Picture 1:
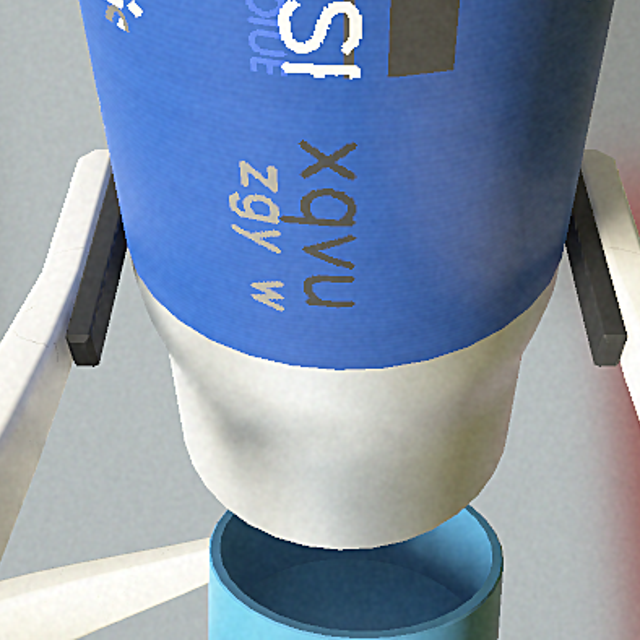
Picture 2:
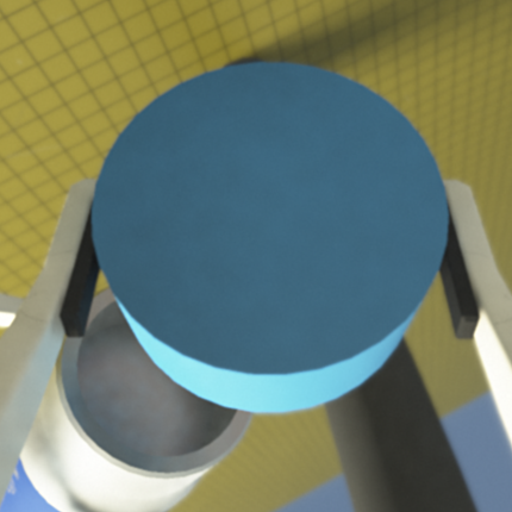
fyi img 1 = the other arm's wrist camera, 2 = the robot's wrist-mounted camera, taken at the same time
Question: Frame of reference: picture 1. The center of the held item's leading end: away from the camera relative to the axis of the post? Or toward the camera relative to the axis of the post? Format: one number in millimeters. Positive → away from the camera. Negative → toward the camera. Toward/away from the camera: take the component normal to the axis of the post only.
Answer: 4.4
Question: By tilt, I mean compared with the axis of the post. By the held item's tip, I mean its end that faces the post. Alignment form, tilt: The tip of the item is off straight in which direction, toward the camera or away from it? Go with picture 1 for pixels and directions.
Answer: The tip is off straight by 27° away from the camera.
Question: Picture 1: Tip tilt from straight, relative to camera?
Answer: 27° away from the camera.
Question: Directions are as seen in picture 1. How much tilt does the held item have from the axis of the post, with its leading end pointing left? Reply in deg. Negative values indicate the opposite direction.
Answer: -1
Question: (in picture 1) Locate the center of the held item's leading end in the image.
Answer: (356, 541)
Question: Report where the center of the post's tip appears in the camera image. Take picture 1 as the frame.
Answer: (345, 403)
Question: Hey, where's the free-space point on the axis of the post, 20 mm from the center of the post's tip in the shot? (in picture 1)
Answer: (345, 495)
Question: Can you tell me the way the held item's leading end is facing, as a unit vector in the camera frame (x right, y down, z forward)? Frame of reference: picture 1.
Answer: [0.03, -0.98, -0.21]
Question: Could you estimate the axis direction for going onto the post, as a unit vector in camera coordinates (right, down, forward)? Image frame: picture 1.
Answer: [0.00, -0.78, -0.63]
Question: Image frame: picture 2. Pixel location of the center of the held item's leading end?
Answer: (269, 262)
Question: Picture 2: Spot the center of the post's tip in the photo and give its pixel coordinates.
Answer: (163, 368)
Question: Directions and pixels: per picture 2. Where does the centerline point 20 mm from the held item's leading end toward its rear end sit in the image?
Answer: (269, 199)
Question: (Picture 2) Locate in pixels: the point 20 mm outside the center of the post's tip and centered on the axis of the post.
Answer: (201, 325)
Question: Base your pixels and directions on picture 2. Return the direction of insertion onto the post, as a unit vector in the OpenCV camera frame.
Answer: [-0.43, 0.54, 0.73]
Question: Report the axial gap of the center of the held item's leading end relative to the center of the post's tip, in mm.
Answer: 39.1 mm
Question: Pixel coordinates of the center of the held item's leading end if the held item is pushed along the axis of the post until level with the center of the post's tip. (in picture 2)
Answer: (183, 358)
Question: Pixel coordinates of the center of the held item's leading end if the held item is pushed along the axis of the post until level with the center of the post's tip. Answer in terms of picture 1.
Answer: (358, 377)
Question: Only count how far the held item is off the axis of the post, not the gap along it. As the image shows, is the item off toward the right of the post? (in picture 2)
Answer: Yes
